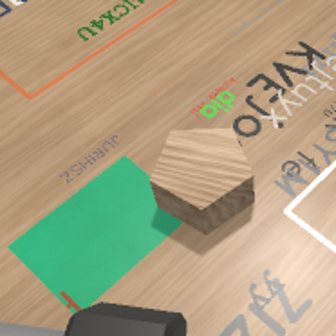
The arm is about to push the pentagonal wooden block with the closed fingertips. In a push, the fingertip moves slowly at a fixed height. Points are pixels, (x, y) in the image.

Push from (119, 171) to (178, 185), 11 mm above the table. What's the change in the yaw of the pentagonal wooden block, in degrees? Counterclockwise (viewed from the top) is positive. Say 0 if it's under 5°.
18
